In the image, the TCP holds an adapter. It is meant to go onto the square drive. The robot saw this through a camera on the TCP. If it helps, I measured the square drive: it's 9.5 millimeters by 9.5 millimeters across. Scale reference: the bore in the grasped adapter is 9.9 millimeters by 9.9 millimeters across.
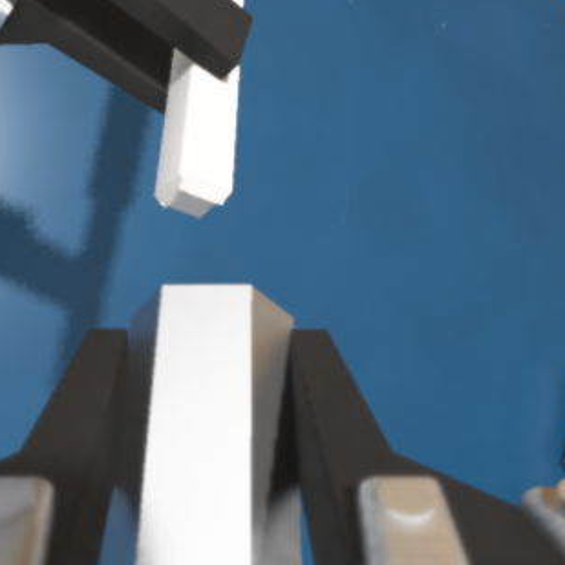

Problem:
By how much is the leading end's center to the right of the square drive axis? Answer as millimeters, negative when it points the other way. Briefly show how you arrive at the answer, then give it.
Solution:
Leading end at (211, 315), square drive at (191, 204)
Gap along the axis ≈ 19.3 mm
Pushed straight on, it lands at (219, 197)
Its miss has a component of 27.8 px right
Scale that way ≈ 6.32 px/mm
Offset = 27.8 / 6.32 = 4.4 mm
Answer: 4.4
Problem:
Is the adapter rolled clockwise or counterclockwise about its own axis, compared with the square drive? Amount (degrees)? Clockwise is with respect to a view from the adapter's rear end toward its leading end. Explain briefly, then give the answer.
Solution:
Across its leading end, its midline runs from (146, 299) to (272, 329)
Matched to the square drive, that would run from (149, 296) to (268, 332)
So it's rolled about 6° counterclockwise
Answer: counterclockwise, 6°
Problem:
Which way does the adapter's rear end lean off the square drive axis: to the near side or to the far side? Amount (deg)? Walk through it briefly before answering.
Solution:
If it were straight, the adapter would be seen about 69° from end-on
It's seen about 66° from end-on
Its rear end leans 69 - 66 = 3° to the near side, so its leading end points to the far side
Answer: near side, 3°
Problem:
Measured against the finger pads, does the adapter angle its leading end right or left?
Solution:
right
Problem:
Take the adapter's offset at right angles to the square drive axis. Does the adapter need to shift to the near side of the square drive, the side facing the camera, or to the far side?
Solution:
far
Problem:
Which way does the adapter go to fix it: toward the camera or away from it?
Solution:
Away from the camera, 2.8 mm.
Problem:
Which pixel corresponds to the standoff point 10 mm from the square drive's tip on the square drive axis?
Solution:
(185, 261)
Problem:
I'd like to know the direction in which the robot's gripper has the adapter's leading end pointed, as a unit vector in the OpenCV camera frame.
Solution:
[0.03, -0.80, 0.60]
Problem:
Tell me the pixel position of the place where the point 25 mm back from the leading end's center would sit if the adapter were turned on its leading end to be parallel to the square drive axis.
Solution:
(197, 514)
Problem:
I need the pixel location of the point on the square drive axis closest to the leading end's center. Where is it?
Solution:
(180, 319)
